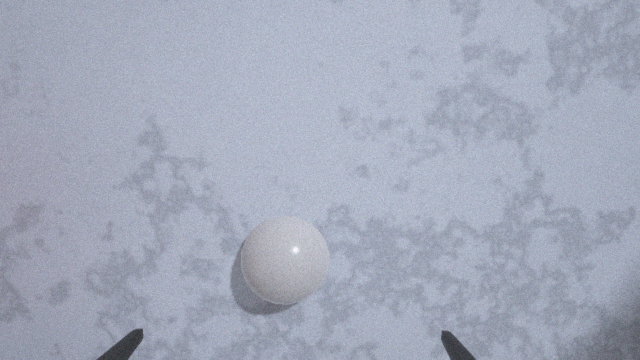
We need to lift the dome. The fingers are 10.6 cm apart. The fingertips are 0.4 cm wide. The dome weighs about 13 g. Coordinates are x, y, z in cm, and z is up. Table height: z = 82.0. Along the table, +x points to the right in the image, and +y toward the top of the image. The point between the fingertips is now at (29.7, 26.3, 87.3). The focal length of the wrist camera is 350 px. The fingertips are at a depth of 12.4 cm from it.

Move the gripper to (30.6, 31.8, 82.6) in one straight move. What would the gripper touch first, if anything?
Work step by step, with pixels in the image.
Path of the gripper's tip: (292, 334) to (317, 163)
Height above the table: 5.3 cm to 0.6 cm
Nothing is in the way.
Answer: Nothing
